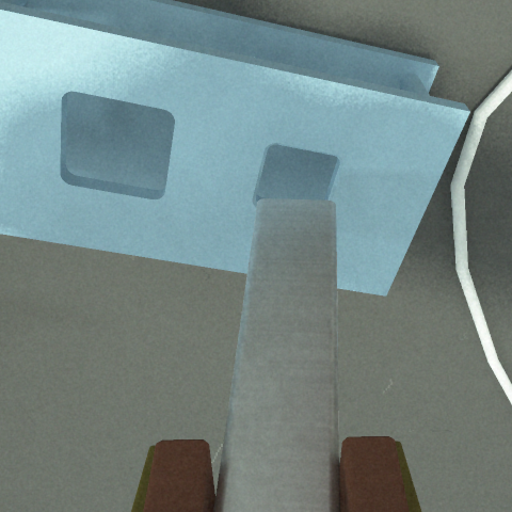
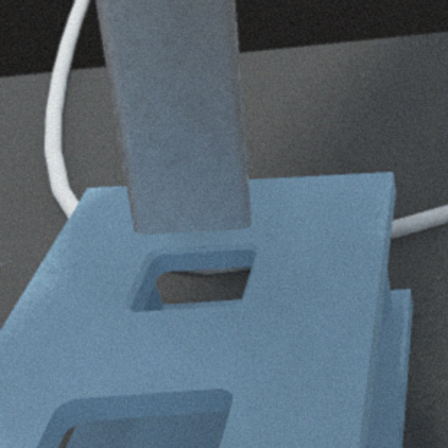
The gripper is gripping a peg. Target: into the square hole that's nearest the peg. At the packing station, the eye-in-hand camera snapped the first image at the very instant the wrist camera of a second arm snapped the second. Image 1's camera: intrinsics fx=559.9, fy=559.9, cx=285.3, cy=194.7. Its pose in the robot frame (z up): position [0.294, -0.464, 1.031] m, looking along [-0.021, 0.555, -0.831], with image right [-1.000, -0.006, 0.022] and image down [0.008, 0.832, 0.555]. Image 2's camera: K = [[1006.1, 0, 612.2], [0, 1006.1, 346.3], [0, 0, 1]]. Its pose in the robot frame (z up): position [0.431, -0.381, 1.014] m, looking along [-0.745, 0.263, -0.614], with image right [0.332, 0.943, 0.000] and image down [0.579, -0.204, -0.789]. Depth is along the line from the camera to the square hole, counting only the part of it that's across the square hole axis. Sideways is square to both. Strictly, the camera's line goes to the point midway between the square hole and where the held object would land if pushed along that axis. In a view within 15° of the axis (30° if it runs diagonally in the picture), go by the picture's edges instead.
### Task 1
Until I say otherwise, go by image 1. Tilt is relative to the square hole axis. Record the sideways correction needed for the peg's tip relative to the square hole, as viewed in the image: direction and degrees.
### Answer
Left, 5°

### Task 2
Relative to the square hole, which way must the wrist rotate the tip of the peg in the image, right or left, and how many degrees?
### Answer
Left, 5 degrees

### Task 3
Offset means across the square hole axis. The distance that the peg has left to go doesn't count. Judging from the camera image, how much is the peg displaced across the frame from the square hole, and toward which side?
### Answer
0.8 mm toward the left

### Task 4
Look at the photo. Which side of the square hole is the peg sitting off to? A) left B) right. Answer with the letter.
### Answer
A

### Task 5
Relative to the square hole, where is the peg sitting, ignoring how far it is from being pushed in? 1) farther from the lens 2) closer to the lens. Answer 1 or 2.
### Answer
1

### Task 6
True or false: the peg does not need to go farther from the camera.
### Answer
True

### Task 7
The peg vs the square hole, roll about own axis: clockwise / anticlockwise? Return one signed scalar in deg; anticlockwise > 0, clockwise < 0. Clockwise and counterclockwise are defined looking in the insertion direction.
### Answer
14

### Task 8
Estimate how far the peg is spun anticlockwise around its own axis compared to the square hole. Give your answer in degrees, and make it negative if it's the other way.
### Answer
14

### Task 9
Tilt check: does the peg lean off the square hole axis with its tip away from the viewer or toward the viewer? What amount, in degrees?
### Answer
Toward, 8 deg

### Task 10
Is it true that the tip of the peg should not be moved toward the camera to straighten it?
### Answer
Yes

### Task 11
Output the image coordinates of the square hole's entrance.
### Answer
(297, 183)

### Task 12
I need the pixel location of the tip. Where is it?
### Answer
(296, 227)

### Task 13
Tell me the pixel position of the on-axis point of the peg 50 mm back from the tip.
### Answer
(280, 488)

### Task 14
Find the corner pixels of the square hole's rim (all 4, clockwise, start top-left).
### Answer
(269, 144), (342, 158), (322, 218), (254, 205)

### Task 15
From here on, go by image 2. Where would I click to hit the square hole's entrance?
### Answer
(194, 275)

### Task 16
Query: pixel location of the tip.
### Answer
(191, 202)

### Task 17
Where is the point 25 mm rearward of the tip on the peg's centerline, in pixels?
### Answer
(171, 37)

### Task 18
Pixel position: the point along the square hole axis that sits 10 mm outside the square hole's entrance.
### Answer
(176, 218)

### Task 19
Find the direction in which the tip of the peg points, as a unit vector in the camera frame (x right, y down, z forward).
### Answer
[-0.16, 0.76, 0.63]

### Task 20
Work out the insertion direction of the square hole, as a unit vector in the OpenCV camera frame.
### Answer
[0.00, 0.79, 0.61]

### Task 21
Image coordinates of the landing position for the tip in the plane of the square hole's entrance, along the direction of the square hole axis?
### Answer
(212, 274)

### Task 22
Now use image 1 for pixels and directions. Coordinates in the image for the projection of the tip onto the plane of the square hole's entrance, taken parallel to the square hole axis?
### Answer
(294, 193)
